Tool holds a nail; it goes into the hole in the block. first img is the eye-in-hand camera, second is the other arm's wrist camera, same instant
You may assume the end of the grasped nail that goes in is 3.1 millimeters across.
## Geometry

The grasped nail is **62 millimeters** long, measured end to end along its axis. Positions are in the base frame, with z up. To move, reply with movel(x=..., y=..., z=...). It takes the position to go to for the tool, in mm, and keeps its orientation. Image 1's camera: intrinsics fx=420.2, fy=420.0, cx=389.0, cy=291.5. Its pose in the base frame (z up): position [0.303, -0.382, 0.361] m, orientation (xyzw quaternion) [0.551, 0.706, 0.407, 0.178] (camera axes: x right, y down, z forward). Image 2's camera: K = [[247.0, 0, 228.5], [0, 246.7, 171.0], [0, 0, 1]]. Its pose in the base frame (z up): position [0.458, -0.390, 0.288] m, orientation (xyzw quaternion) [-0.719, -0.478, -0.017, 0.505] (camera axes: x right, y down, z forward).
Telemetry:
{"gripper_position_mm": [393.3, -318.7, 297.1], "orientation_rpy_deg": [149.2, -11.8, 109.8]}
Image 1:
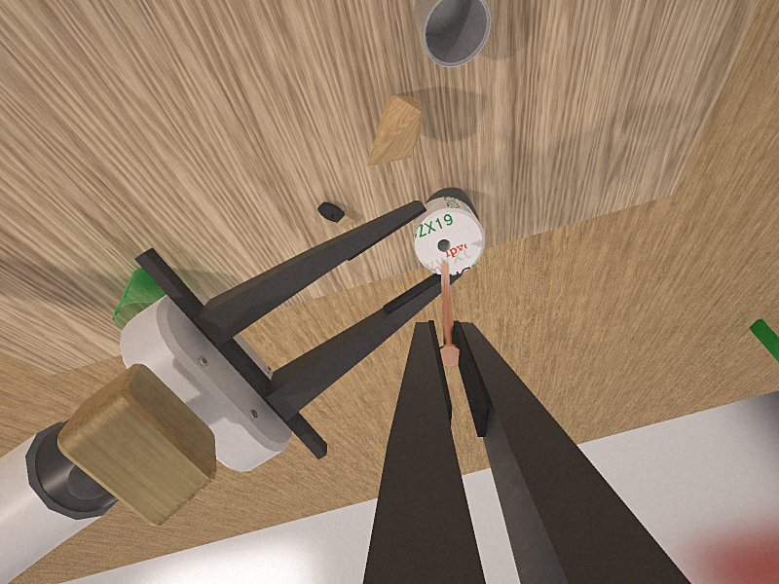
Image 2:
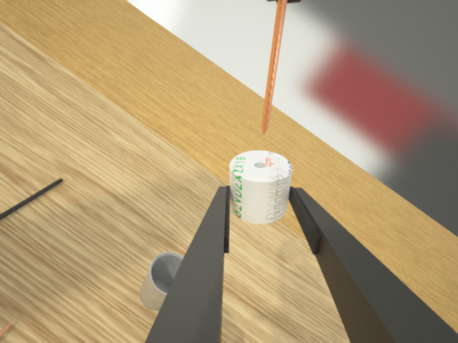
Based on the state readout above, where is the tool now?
[393.3, -318.7, 297.1]
